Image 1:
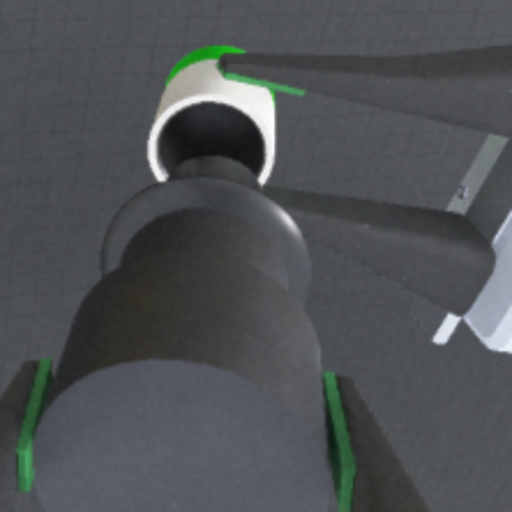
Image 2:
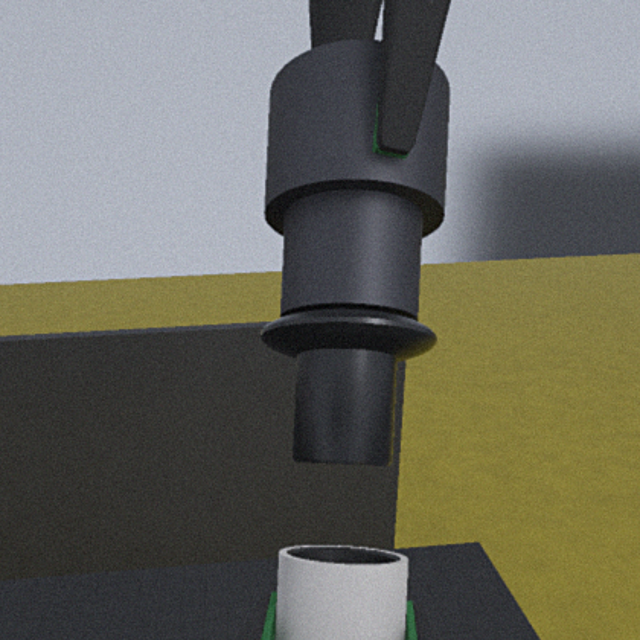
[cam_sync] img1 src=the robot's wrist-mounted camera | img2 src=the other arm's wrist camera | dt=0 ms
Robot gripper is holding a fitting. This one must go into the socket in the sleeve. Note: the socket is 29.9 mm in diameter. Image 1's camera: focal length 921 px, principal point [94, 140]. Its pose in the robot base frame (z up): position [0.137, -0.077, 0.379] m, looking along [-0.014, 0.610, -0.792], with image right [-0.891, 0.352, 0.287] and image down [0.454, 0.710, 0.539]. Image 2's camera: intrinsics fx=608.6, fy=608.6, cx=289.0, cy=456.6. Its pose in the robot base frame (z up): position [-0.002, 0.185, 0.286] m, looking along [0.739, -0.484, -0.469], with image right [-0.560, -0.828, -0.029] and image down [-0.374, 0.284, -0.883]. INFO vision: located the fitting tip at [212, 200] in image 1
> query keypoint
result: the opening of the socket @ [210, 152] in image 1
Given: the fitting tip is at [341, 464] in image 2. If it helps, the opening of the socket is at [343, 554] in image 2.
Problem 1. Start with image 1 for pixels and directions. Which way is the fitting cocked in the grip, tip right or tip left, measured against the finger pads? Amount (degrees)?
4 degrees right
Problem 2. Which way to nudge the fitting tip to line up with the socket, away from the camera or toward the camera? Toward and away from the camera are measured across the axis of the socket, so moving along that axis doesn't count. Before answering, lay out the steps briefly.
Image 1: tip at [212, 200], socket at [210, 152]
Image 2: tip at [341, 464], socket at [343, 554]
Let g be the gap along the axis, d the offset away from image 1's camera, and s the offset to the right in image 1
s ≈ 2.5 mm
In image 1 it looks 12.5 mm out along the axis: 0.42 g + 0.91 d - 0.01 s = 12.5
In image 2 it looks 24.6 mm out along the axis: 0.99 g - 0.03 d - 0.14 s = 24.6
Solving: g = 25.3 mm, d = 2.1 mm
So: Toward
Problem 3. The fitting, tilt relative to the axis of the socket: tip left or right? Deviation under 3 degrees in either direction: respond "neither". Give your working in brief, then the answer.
Tip at [212, 200]
50 mm back along its center line: [198, 308]
If it were straight, that would be at [198, 308]
The difference has a component of 0.3 px right
At about 4.73 px/mm, that's 0.3 / 4.73 = 0.1 mm
Its rear end leans asin(0.1 / 50) = 0° that way
So: neither
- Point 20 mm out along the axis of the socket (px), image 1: [205, 183]
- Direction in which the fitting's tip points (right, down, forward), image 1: [0.18, -0.40, 0.90]
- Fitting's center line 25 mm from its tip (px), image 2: [345, 373]
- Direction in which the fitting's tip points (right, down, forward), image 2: [-0.05, 1.00, 0.00]
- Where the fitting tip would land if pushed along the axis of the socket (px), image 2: [337, 555]
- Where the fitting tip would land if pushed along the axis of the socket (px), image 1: [218, 160]
